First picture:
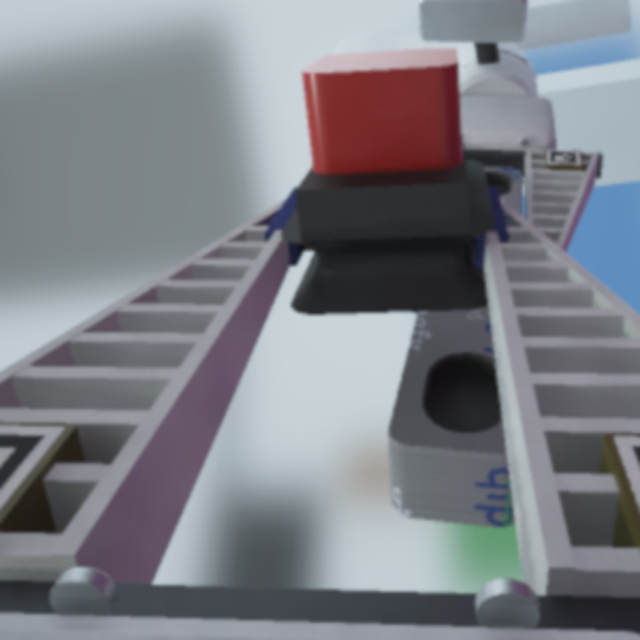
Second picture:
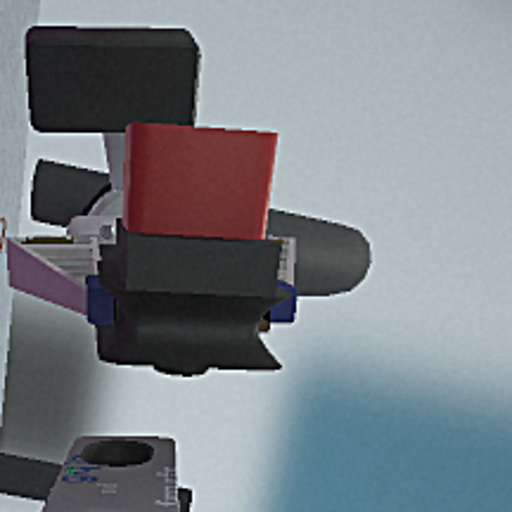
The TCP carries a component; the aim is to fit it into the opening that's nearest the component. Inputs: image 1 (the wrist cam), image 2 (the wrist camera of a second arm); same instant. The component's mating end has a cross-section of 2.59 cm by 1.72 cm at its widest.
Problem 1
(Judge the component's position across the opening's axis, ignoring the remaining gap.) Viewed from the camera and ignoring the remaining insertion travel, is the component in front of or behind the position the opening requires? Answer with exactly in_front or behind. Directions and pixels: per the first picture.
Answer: behind
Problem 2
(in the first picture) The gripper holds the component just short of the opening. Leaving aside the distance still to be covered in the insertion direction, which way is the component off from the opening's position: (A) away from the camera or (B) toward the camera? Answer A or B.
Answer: A
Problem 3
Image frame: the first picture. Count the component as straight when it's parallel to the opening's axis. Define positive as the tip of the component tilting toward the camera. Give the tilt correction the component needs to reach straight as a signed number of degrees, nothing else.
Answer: -5
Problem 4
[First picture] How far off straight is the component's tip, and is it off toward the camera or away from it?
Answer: 5°, toward the camera
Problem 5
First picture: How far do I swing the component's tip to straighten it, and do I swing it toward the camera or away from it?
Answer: 5°, away from the camera
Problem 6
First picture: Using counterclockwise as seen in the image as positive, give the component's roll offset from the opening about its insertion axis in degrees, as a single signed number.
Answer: 6
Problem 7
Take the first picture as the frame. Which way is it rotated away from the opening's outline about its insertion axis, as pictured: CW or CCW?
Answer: CCW
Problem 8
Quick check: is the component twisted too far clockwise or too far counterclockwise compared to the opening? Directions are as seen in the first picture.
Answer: counterclockwise
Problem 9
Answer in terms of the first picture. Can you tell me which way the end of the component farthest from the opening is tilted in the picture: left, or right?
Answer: Left
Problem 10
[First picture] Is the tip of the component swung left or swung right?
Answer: It's swung right.
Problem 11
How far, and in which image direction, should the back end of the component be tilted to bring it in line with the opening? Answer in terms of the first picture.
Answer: 2° to the right
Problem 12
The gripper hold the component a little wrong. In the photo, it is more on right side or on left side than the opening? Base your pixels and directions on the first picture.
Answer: Left side
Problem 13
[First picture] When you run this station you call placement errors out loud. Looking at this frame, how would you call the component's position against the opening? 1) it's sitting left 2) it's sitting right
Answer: 1
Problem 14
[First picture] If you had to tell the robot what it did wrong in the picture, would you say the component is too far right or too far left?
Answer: I'd say it's too far left.
